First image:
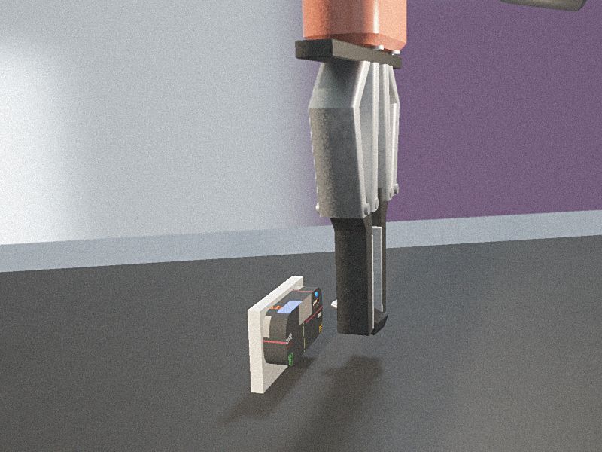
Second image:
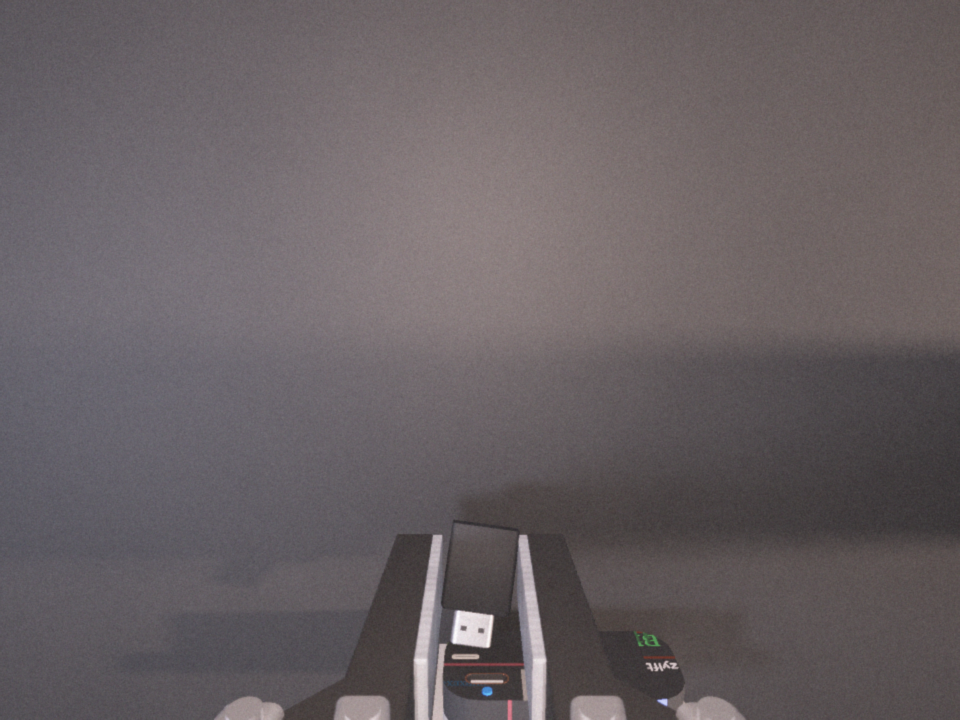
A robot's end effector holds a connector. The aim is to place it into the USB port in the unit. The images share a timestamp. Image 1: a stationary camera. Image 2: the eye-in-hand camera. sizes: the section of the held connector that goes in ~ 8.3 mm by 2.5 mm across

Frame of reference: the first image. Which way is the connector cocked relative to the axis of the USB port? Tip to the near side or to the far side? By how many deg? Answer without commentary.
1.9 deg to the far side
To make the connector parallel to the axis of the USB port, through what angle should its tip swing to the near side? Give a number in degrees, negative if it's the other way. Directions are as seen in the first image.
1.9
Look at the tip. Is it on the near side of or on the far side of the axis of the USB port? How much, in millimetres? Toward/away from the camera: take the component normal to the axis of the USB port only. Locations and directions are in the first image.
3.5 mm to the far side
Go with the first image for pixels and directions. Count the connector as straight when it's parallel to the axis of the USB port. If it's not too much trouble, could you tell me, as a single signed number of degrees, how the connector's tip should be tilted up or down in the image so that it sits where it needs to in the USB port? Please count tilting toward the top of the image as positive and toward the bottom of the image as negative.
-20.4°
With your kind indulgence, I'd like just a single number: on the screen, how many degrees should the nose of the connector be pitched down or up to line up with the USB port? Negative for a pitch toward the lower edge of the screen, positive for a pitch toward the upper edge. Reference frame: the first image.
-20.4°
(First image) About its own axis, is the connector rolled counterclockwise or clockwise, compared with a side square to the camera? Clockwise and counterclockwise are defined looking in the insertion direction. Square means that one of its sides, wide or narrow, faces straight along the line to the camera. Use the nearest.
Counterclockwise
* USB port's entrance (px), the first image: x=316, y=302
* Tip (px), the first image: x=334, y=302
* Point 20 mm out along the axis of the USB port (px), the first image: x=358, y=305
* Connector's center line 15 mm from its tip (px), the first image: x=363, y=316
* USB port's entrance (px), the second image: x=487, y=678
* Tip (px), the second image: x=470, y=644
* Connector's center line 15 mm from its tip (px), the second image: x=480, y=570
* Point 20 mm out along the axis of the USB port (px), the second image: x=487, y=590
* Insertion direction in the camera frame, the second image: [0.00, 0.98, 0.19]
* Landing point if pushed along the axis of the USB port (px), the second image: x=470, y=677
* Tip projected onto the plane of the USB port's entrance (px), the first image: x=318, y=301
